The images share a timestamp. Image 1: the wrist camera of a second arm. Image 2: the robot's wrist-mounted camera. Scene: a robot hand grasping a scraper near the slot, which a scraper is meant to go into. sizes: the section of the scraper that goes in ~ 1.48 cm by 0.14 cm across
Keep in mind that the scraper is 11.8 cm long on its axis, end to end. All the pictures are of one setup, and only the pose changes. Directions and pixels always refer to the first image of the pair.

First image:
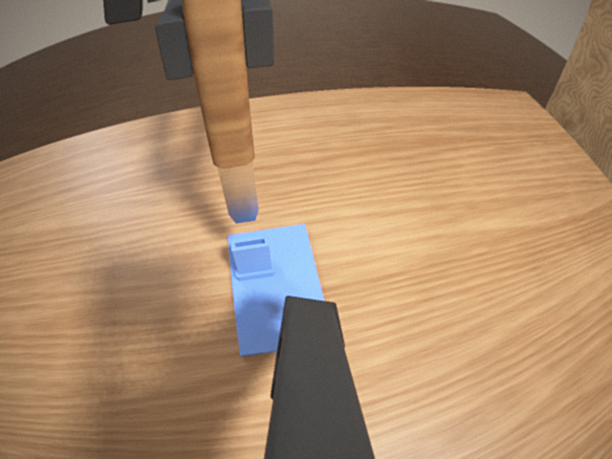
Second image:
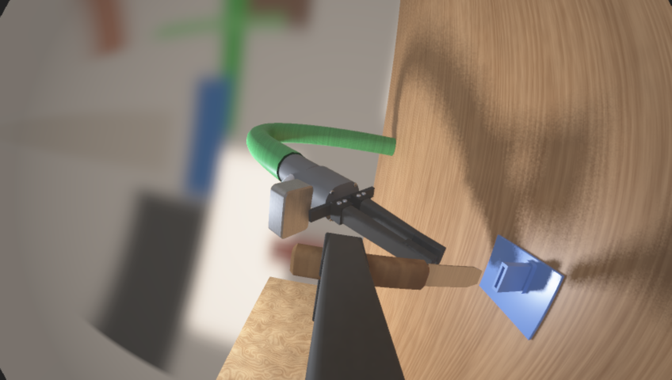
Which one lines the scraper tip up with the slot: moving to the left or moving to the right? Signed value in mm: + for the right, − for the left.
0.0
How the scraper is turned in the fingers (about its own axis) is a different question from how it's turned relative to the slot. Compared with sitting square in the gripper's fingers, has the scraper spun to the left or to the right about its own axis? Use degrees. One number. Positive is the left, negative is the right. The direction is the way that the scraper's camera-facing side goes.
0
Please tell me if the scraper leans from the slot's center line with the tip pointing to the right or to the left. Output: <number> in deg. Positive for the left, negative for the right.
0
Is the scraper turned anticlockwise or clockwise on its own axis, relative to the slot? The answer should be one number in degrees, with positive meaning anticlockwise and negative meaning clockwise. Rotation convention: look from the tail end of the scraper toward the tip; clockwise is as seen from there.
0
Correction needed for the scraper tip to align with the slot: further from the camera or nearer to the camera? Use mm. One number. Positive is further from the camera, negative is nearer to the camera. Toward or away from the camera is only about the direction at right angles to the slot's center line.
0.0
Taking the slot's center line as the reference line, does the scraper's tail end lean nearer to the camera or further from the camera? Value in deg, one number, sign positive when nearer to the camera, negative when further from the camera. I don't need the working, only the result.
0
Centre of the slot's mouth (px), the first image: (249, 242)
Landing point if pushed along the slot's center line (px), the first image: (249, 242)
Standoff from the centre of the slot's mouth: 18.8 mm

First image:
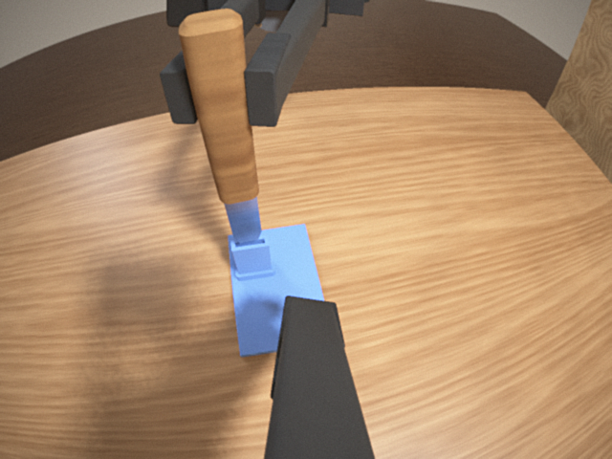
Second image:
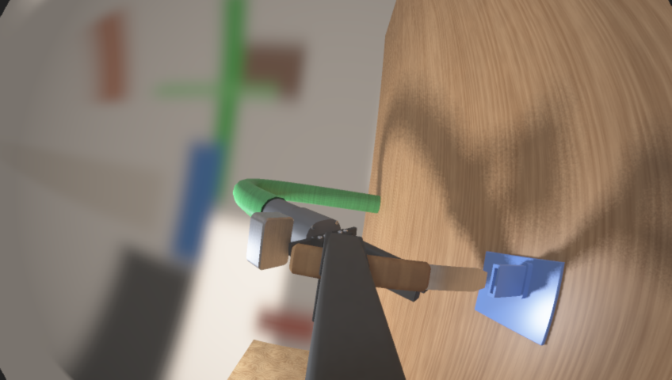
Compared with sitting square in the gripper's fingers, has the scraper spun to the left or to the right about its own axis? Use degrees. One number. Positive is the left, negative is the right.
-21
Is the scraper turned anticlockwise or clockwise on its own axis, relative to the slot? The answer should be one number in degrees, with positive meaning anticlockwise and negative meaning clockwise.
4
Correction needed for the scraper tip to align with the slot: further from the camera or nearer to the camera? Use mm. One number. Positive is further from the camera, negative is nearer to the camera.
2.2
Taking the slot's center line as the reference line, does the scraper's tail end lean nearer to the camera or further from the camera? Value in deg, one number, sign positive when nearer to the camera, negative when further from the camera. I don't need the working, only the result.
5
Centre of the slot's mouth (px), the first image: (249, 242)
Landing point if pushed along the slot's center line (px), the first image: (250, 246)
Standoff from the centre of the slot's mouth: 5.2 mm

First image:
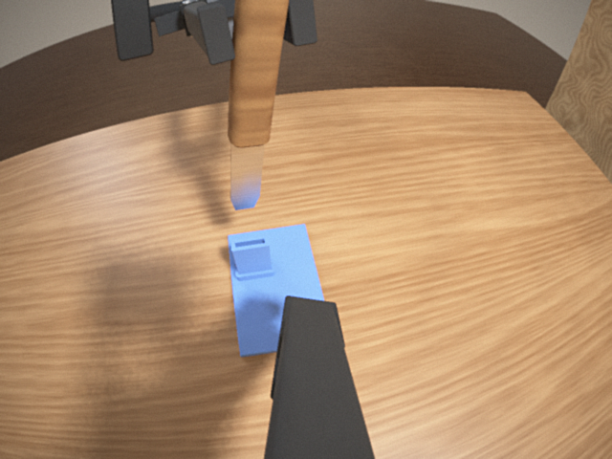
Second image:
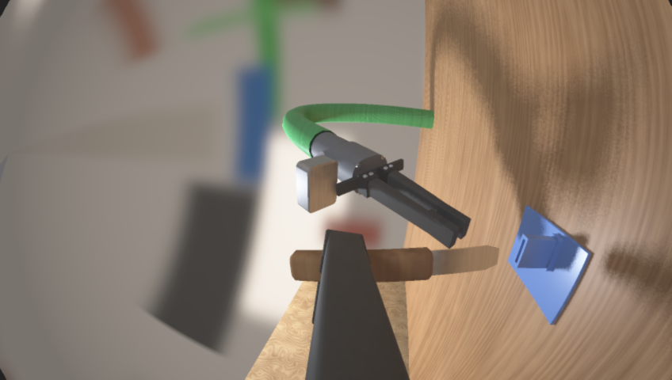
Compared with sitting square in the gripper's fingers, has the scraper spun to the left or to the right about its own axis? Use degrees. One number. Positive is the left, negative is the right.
-2
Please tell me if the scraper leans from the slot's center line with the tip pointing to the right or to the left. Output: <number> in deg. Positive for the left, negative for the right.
9
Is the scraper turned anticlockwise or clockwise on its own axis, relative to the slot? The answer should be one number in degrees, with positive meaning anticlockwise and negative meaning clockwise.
9
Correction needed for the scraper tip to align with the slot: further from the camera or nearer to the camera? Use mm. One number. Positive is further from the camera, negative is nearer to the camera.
-7.2
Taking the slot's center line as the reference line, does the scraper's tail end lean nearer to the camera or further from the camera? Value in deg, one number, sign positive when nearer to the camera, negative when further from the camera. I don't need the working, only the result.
-3
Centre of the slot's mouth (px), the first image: (249, 242)
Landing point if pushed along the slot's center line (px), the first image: (249, 232)
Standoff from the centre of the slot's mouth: 20.5 mm
